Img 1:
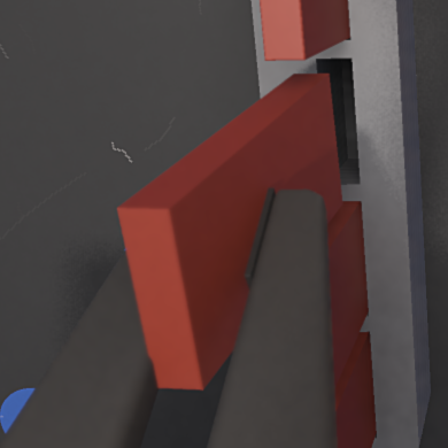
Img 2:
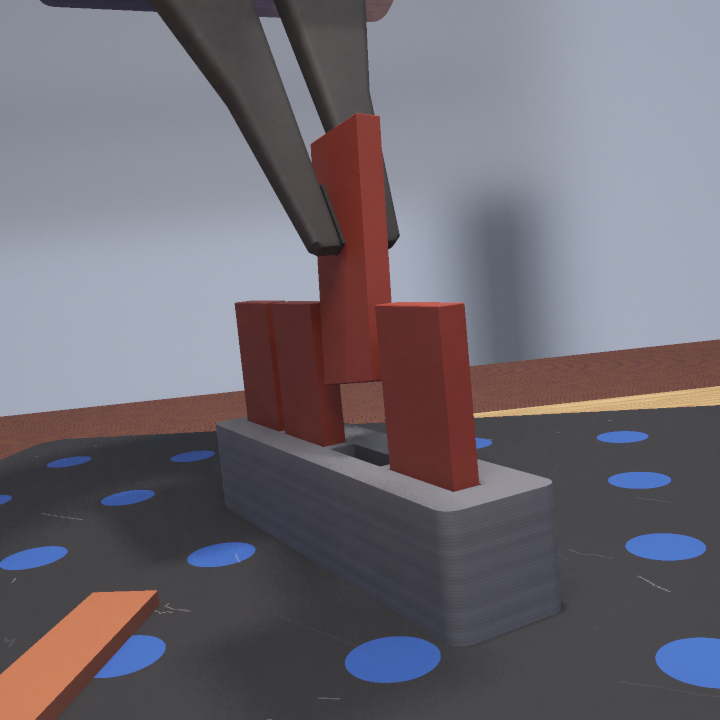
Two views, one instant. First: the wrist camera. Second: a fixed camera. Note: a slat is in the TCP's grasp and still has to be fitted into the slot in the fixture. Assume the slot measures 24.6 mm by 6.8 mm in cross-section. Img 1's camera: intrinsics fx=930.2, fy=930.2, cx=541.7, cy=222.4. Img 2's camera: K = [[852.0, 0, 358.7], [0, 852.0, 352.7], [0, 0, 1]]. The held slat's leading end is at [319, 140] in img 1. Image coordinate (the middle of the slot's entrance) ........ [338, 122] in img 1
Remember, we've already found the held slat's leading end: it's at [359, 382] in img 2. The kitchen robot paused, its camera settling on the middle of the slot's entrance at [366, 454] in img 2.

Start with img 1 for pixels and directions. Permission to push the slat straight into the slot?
Not yet. Swing the slat's tail end 6.1° to the right and 7.3° toward the top of the picture, pivoting on its tip. Then slide it straight in.
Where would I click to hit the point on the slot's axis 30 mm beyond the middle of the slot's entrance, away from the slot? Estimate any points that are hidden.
[302, 156]
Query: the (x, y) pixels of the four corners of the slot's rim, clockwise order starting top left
[315, 58], [352, 58], [360, 184], [325, 184]
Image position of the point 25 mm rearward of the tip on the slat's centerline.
[267, 193]
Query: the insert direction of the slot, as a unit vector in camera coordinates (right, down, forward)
[-0.01, -0.28, 0.96]
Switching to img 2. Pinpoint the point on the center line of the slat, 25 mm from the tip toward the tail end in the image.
[352, 275]
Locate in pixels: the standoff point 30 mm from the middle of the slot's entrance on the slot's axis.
[353, 327]
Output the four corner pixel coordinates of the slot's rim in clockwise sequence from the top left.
[329, 449], [353, 443], [406, 460], [380, 466]
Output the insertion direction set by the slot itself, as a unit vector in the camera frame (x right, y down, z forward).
[0.10, 0.99, 0.12]
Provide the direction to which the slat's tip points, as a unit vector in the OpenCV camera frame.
[0.06, 1.00, -0.04]
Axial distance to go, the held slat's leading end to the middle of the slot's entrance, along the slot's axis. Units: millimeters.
17.1 mm
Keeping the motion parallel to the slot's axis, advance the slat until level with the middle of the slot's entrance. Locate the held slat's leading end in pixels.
[366, 454]
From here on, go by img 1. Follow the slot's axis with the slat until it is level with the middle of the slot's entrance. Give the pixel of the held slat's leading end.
[338, 122]
